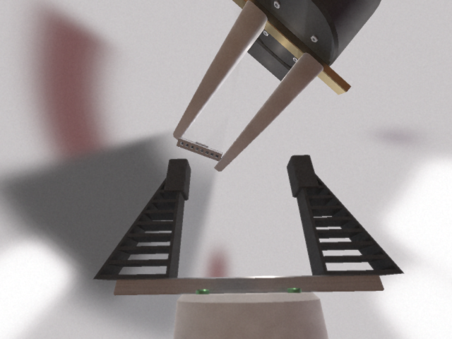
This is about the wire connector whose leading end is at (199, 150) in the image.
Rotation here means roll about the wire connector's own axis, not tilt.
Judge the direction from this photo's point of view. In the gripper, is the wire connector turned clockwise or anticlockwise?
anticlockwise

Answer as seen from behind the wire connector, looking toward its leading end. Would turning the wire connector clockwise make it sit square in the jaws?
no

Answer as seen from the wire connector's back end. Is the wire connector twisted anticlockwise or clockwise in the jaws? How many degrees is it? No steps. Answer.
18° clockwise

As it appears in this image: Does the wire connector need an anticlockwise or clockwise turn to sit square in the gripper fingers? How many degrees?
18° clockwise
